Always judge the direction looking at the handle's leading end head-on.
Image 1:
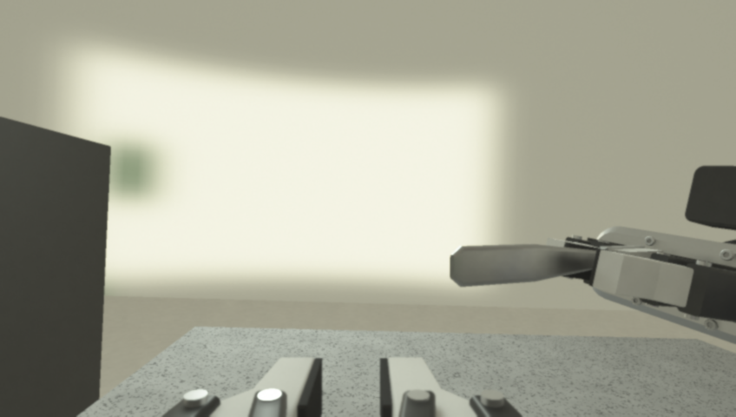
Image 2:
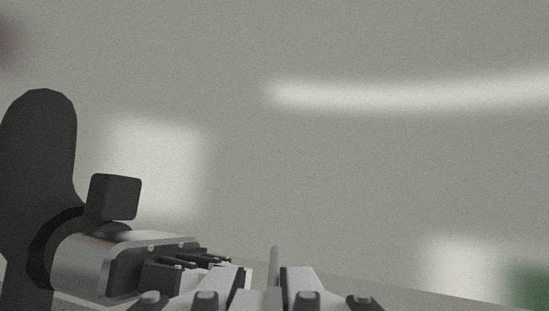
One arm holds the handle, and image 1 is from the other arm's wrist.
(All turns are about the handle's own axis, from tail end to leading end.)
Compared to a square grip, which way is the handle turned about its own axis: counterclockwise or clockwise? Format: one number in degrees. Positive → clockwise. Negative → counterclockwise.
-5
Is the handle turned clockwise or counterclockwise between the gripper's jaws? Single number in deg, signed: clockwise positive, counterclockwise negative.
-5
